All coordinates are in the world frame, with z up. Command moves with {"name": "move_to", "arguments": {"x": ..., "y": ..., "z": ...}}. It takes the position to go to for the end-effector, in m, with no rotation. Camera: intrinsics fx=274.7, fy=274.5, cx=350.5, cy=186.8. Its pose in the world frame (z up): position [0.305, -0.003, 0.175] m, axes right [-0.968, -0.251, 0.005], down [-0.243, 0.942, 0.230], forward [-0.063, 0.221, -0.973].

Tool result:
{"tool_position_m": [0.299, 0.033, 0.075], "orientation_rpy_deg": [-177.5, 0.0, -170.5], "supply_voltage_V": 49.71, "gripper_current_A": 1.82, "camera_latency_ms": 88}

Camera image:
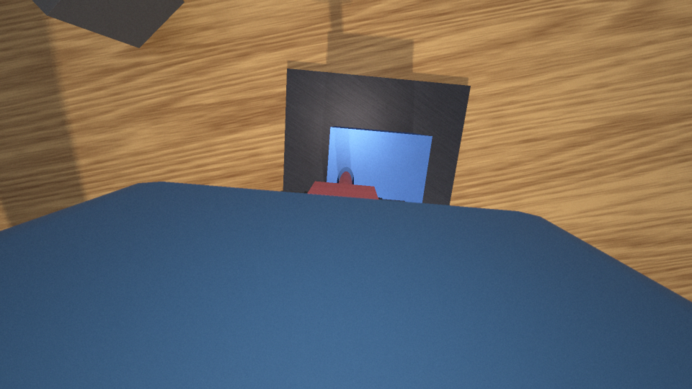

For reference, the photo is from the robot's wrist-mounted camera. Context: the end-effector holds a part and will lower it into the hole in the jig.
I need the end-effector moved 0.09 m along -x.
{"name": "move_to", "arguments": {"x": 0.209, "y": 0.033, "z": 0.075}}

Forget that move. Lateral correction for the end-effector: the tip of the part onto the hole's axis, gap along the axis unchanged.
{"name": "move_to", "arguments": {"x": 0.299, "y": 0.032, "z": 0.075}}
